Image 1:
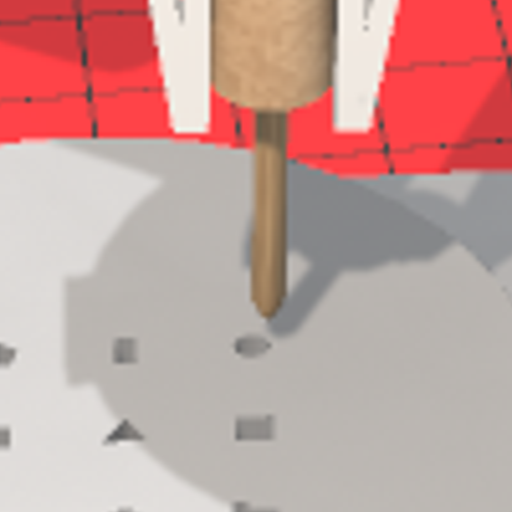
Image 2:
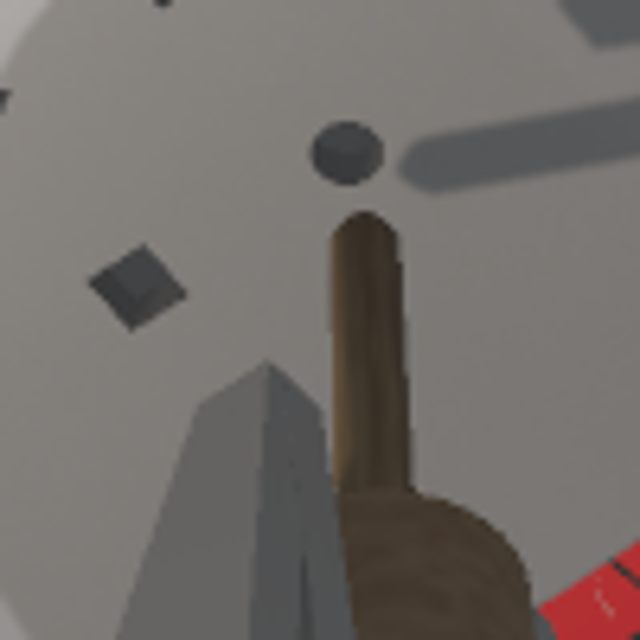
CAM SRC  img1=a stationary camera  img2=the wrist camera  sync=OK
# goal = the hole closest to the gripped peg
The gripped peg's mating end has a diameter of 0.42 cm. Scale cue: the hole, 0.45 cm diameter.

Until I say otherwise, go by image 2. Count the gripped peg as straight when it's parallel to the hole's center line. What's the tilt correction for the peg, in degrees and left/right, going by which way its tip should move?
2° right
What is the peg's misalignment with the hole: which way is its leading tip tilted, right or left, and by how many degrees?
Left, 2 degrees
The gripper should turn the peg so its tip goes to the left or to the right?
So the tip goes to the right.
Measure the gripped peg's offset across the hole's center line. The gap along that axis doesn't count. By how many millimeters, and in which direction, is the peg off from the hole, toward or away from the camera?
1.9 mm away from the camera
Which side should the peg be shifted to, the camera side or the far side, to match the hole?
The camera side, 1.9 mm.
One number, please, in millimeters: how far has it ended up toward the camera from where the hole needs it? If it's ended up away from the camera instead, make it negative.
-1.9 mm
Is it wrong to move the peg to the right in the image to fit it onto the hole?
Yes
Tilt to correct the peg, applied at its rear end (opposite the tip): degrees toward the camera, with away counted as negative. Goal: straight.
2°
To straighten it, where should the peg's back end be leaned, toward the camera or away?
It should be leaned toward the camera.
